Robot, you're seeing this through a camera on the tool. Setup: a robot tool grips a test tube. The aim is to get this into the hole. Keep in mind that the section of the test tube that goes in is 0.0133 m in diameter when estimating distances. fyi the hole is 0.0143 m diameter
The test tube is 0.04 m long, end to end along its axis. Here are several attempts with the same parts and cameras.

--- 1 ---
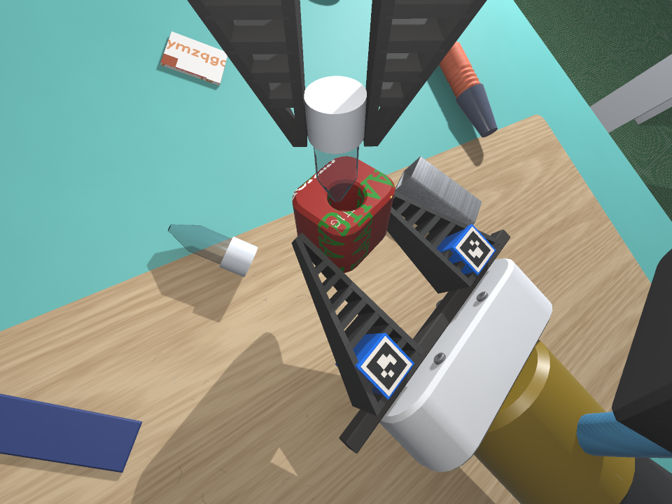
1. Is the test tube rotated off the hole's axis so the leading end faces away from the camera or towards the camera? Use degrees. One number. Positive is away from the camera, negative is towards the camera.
0.1
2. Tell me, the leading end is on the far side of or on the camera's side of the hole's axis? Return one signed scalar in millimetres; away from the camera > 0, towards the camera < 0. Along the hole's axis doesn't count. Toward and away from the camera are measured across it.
-8.3
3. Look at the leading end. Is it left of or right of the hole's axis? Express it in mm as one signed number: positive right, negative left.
-3.0
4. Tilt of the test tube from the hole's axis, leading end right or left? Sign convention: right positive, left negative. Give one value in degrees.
1.0

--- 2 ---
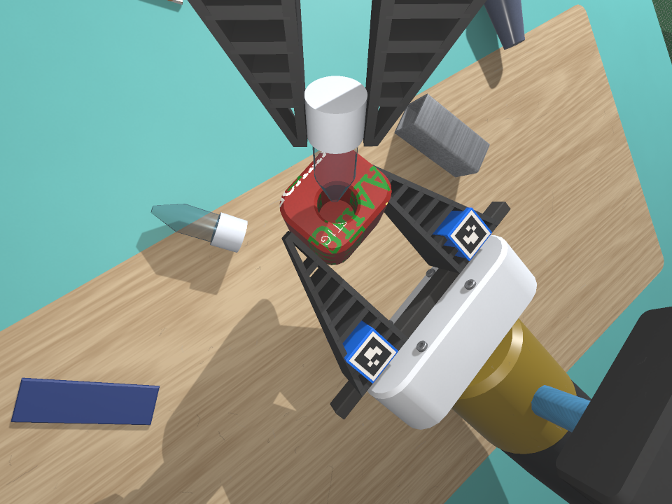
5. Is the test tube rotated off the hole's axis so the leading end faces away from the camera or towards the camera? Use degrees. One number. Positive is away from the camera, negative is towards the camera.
-21.9
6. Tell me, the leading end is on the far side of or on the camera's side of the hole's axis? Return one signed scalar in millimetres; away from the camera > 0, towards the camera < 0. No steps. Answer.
1.3
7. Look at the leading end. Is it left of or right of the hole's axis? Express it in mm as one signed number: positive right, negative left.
-1.0

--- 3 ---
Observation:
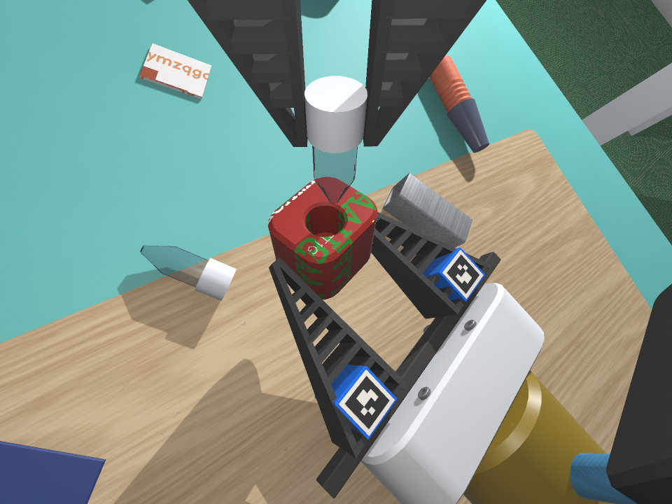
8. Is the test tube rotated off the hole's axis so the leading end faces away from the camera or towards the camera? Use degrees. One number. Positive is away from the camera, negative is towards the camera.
-0.4
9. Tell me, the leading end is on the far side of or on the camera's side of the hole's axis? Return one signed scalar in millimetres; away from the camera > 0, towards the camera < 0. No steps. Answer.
3.2
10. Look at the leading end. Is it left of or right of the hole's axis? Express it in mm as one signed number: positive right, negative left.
3.3
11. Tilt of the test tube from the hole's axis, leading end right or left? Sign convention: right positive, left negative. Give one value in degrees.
-0.4

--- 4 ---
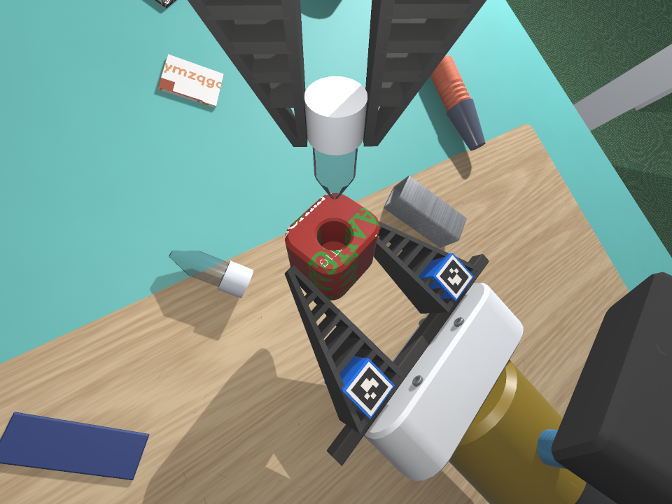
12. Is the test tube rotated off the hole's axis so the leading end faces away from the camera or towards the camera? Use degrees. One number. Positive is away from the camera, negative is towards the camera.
0.0
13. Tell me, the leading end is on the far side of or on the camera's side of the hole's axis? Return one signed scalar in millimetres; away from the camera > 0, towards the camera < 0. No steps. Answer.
0.0
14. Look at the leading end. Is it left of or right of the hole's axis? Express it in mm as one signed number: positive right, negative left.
0.0
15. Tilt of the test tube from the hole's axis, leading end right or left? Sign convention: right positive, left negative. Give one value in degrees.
0.1

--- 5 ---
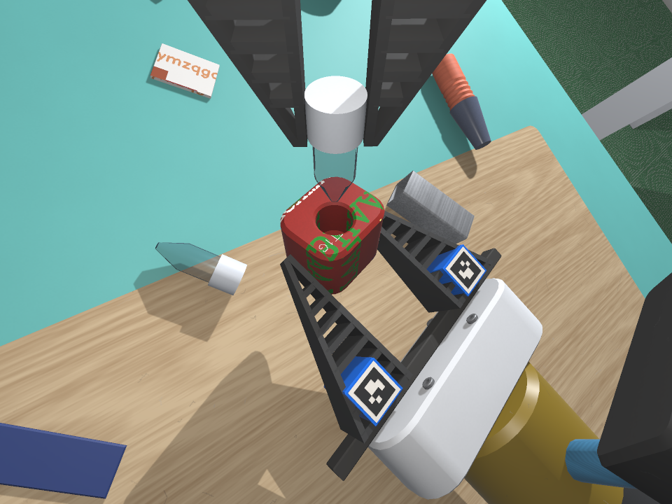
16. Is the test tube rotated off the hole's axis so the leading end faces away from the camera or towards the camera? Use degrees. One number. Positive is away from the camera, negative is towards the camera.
0.0
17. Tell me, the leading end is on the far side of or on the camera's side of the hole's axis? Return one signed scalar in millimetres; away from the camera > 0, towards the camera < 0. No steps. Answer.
0.0
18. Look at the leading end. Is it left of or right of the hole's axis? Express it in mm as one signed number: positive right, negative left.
0.0
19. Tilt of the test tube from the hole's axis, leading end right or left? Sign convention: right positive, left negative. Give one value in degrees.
0.0

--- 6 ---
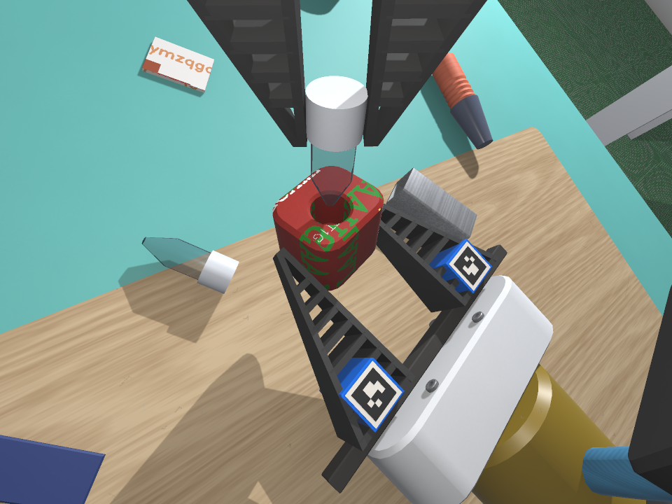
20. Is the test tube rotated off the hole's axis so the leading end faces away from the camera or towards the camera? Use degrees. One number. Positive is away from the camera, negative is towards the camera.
-2.5
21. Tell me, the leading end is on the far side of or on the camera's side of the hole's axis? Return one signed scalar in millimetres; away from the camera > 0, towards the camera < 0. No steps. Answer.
-0.1
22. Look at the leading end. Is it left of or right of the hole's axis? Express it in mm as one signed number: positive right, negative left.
0.0
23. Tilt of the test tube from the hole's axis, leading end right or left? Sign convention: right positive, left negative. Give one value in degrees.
-2.7

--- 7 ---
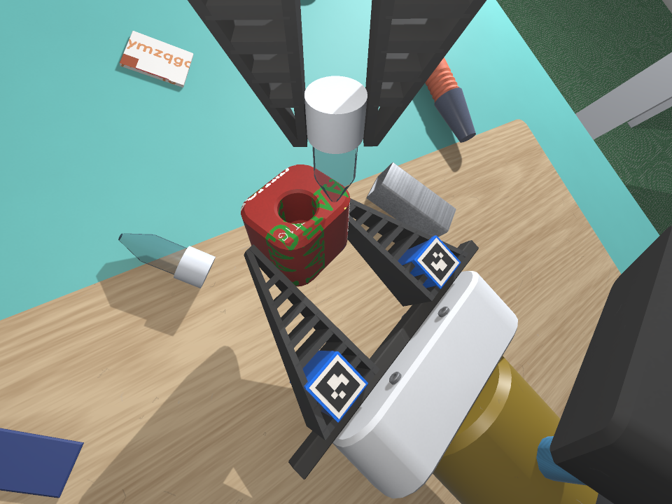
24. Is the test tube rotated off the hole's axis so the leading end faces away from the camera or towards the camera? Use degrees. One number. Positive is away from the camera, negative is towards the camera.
0.1
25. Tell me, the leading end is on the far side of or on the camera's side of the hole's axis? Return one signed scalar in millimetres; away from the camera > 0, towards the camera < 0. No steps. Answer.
-1.2
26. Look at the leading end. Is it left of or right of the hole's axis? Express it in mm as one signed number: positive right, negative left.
13.4
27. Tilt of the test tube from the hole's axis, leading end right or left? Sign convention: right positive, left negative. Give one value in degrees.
-0.1

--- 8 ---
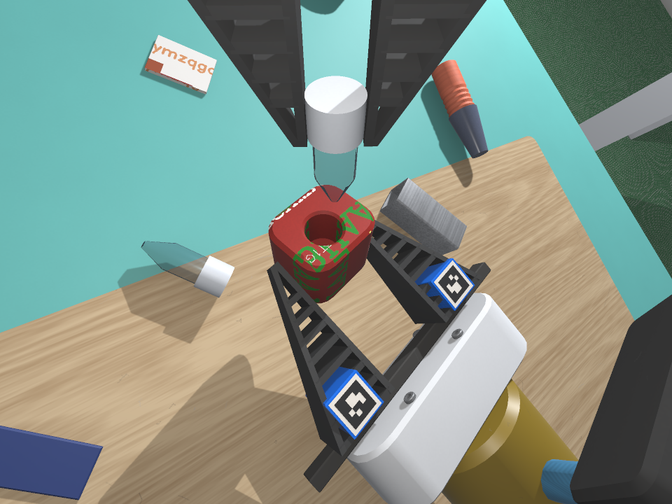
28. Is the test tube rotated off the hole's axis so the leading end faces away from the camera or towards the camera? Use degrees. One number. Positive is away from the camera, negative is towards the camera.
-0.9
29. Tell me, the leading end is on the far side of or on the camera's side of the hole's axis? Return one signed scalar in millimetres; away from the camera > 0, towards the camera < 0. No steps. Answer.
4.5
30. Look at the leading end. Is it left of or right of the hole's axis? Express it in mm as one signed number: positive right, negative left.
3.4
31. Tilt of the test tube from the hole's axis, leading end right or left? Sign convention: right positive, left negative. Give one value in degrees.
2.2
